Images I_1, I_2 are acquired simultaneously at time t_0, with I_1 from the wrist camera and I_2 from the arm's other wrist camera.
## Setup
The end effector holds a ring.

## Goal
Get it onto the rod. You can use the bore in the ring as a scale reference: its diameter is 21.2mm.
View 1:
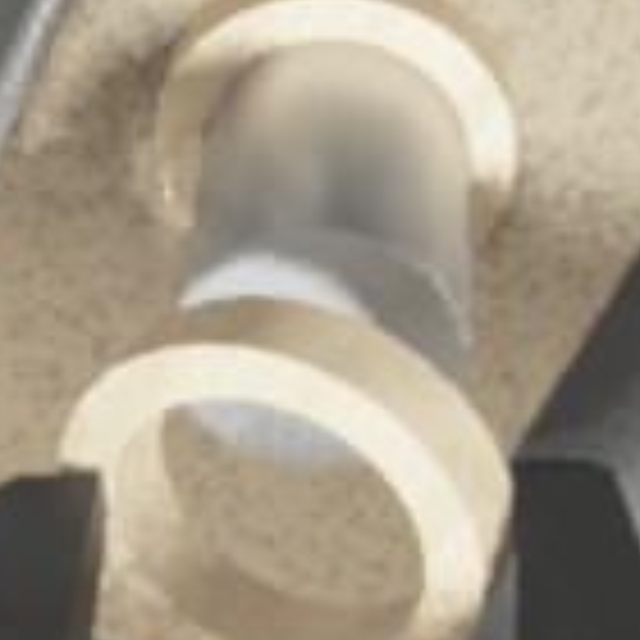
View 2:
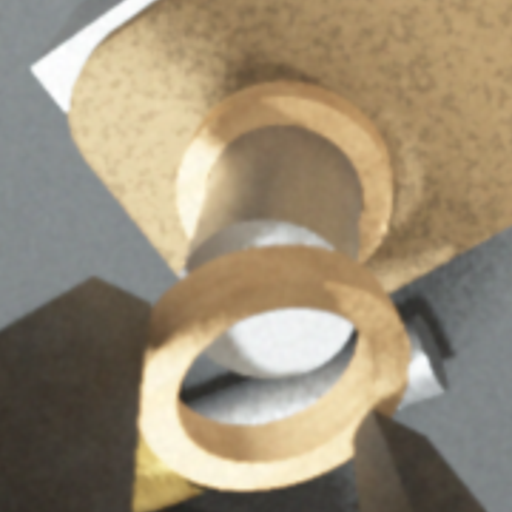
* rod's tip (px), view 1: (319,352)
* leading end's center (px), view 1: (309,479)
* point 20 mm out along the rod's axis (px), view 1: (303,534)
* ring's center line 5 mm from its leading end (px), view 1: (276,524)
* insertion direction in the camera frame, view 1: [-0.14, -0.54, 0.83]
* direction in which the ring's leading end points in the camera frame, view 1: [0.22, -0.50, 0.84]
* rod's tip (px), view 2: (266,301)
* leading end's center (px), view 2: (263,351)
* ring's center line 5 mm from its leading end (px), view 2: (274,382)
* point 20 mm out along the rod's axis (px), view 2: (250,397)
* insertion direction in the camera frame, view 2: [0.10, -0.48, 0.87]
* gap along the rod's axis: 13 mm
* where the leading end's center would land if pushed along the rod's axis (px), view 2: (272,293)
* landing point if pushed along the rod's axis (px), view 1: (319,368)

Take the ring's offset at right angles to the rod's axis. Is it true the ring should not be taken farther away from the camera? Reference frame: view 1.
Yes

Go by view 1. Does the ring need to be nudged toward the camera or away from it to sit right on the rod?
Toward it

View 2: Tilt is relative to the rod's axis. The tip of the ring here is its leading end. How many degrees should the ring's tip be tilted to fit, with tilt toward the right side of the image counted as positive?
20°

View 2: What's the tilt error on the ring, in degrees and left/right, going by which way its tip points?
20° left

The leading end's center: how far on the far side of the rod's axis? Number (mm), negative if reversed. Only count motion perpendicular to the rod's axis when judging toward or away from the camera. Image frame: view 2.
-1
